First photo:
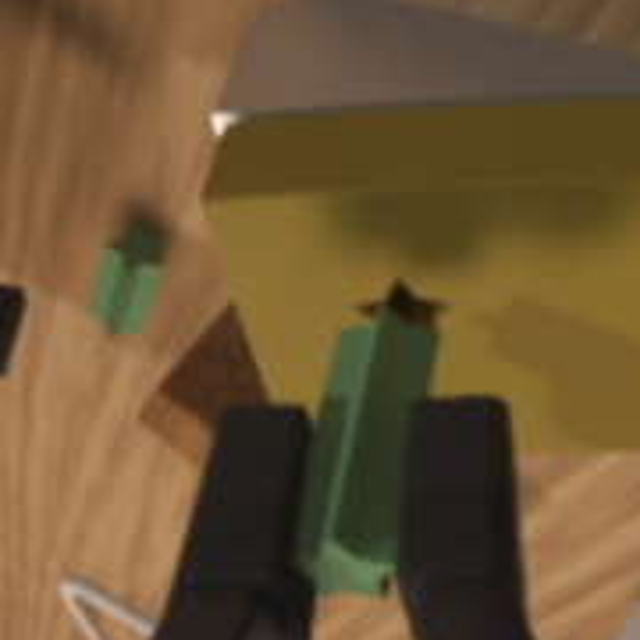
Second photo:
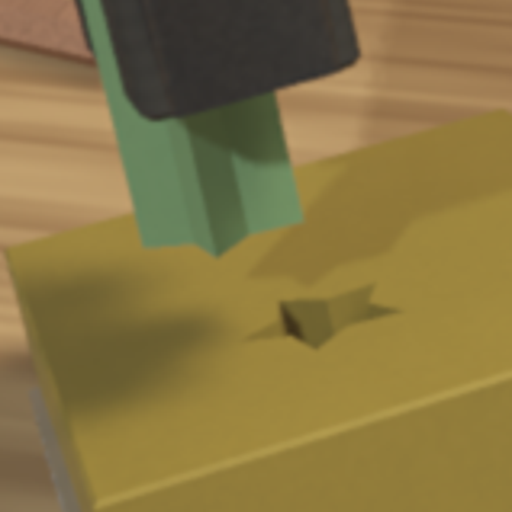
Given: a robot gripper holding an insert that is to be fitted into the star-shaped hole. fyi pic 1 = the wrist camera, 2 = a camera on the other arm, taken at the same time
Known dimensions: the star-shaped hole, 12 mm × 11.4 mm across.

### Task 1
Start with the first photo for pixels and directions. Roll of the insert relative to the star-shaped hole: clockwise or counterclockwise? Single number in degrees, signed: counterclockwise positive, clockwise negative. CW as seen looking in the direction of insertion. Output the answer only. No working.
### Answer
0

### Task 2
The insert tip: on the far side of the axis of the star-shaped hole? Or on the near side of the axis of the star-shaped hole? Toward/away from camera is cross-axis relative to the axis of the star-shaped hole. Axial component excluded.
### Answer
Near side

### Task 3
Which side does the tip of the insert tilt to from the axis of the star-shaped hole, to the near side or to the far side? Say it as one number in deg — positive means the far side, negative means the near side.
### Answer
-1

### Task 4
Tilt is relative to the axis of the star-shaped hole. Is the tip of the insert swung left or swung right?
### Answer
It's swung right.

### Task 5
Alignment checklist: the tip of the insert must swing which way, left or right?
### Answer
left
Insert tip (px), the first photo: (392, 341)
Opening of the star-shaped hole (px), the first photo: (405, 316)
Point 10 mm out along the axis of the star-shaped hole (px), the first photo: (397, 381)
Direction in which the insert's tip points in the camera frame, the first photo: [0.08, -0.82, 0.56]
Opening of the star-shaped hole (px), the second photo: (322, 316)
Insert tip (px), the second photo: (226, 224)
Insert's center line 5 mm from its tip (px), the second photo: (210, 159)
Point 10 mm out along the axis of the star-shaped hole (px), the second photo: (292, 186)
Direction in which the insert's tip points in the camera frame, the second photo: [0.18, 0.94, 0.29]
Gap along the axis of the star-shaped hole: 9 mm
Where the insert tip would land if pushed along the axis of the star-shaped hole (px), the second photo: (252, 336)
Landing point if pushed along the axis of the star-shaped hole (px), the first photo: (400, 284)
